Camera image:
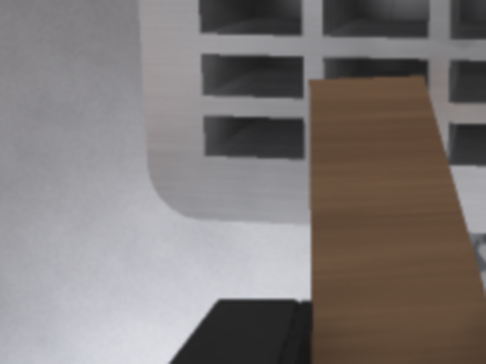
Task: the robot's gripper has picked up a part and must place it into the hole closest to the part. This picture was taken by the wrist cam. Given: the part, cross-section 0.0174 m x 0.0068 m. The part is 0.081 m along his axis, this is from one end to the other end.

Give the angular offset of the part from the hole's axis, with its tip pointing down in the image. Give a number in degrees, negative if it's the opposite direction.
-17.4

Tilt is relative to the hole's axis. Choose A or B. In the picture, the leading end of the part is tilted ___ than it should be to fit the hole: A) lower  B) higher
B

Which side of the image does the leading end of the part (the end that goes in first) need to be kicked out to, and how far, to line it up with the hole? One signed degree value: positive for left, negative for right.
-12.8°

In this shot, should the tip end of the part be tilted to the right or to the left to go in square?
It should be tilted to the right.

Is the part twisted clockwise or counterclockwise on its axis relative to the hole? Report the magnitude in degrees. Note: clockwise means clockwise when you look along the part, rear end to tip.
0.8 deg clockwise
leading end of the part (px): (366, 97)
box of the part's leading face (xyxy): [308, 75, 423, 118]
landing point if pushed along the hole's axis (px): (379, 83)
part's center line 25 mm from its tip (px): (380, 189)

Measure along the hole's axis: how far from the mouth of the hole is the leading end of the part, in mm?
Can't tell exactly when looking along the axis: probably 8 to 23 mm. A side view would settle it.

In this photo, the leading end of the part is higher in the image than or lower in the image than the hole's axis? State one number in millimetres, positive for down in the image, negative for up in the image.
0.6

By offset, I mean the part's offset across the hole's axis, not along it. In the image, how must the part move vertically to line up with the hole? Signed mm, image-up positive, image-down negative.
+0.6 mm
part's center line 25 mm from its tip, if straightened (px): (333, 134)

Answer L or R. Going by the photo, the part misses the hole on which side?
R
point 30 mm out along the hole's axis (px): (340, 116)
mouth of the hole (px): (375, 79)
